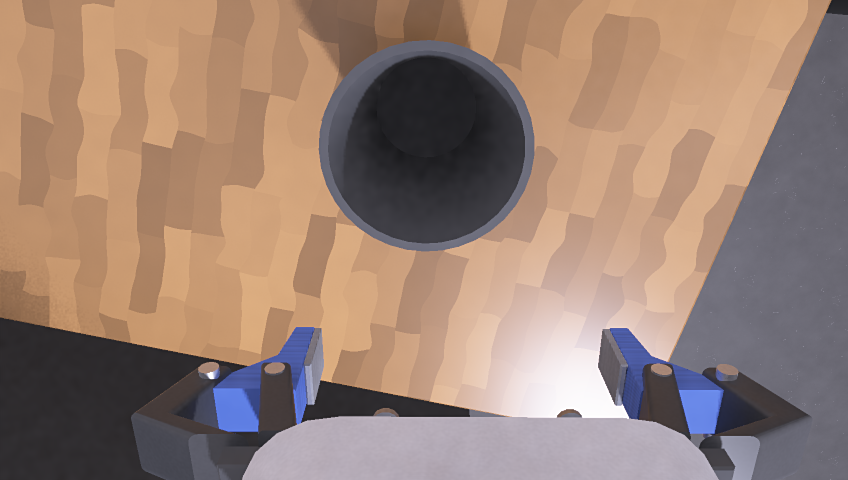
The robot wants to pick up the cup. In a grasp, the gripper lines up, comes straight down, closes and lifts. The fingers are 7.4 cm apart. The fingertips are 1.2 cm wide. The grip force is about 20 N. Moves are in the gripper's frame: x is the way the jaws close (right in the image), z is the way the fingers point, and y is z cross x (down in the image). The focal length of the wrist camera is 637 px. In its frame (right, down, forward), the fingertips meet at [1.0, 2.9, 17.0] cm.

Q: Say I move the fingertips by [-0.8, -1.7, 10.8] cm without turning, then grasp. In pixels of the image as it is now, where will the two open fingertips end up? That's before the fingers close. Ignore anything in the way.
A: [340, 169] and [518, 170]

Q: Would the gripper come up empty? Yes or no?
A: Yes

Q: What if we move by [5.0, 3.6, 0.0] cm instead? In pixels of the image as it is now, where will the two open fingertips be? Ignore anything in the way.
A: [503, 453] and [759, 454]

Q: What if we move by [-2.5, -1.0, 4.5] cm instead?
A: [266, 247] and [492, 248]

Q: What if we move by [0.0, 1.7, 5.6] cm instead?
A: [348, 302] and [555, 303]

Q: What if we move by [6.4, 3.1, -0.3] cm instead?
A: [556, 447] and [818, 448]

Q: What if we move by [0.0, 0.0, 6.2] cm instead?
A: [348, 253] and [555, 254]

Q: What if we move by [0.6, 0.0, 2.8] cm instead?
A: [355, 297] and [595, 298]

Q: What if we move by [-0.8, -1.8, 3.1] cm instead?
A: [308, 240] and [553, 241]

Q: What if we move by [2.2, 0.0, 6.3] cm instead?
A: [410, 252] and [617, 253]
